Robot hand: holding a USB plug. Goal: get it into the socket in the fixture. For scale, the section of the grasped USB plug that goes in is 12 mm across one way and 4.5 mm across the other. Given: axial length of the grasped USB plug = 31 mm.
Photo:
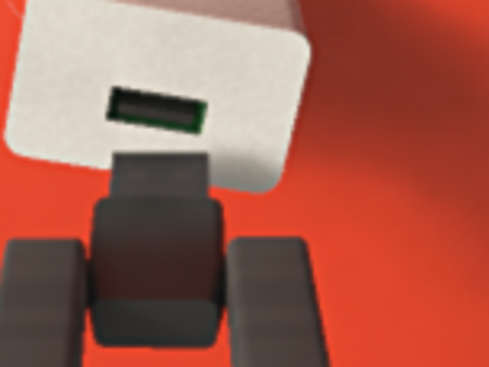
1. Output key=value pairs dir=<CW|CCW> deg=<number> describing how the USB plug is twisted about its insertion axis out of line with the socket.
dir=CCW deg=11
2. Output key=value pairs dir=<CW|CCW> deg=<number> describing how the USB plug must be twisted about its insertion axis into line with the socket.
dir=CW deg=11
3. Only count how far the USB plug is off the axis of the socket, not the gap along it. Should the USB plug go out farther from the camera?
No
